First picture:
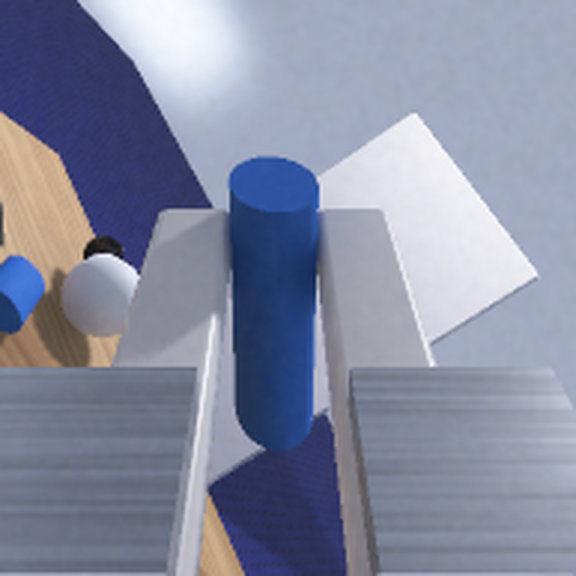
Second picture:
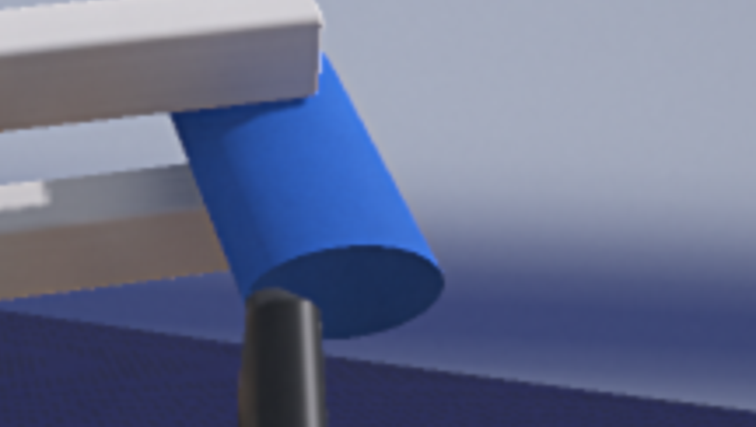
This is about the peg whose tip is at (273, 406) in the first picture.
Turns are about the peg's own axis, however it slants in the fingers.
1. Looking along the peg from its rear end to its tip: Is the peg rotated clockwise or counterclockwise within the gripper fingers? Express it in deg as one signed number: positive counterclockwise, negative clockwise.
7

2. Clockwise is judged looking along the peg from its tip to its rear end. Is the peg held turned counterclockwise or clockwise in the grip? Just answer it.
clockwise

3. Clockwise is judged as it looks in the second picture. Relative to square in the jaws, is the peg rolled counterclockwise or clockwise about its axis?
clockwise

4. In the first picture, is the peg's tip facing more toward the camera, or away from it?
away
